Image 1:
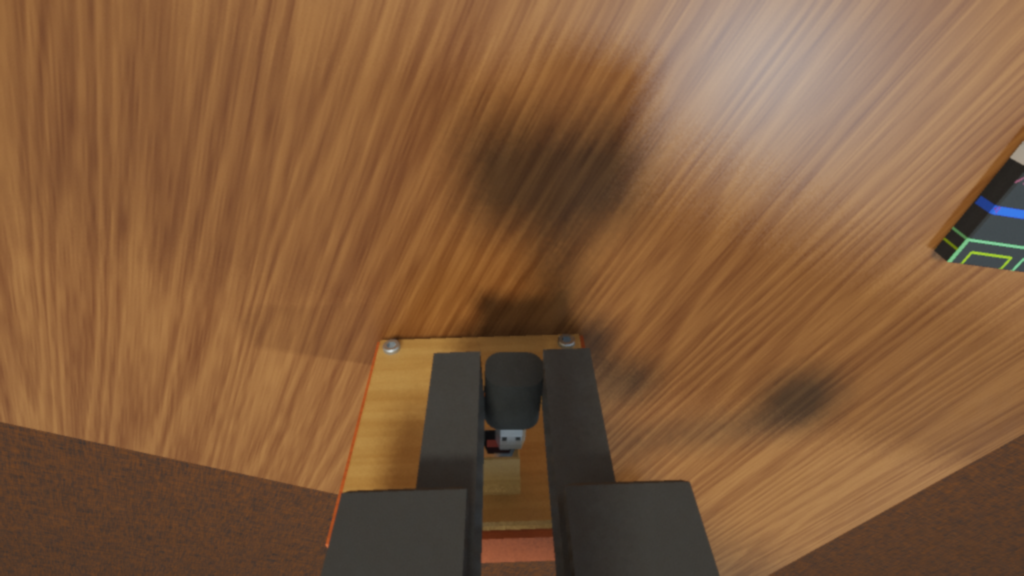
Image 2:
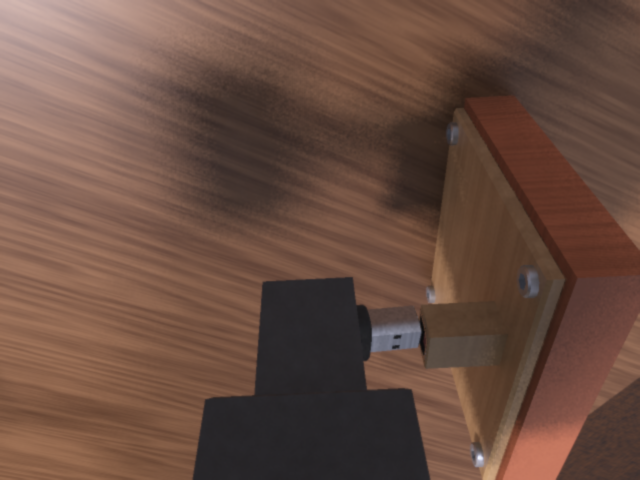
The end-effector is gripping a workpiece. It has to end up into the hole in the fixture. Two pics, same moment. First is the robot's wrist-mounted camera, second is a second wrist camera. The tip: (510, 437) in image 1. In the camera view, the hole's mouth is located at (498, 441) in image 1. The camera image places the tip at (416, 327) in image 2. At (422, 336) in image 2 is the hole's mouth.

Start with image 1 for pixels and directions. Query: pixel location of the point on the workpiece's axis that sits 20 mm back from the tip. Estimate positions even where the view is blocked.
(512, 395)
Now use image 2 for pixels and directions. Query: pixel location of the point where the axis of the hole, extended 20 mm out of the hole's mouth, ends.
(340, 340)
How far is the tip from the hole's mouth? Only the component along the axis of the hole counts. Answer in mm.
1.8 mm
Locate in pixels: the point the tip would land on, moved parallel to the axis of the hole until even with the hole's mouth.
(423, 327)
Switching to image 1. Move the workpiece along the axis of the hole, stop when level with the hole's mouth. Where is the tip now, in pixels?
(510, 441)
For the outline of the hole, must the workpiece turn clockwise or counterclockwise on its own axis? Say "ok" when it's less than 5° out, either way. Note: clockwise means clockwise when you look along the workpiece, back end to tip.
ok
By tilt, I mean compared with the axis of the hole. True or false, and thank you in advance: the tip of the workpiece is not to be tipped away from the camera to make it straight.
True
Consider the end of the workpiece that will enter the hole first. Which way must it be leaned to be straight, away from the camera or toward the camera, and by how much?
Toward the camera, 6°
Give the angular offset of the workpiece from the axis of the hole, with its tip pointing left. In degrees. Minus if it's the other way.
3
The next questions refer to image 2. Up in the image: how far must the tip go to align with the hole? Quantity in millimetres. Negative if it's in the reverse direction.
-2.1
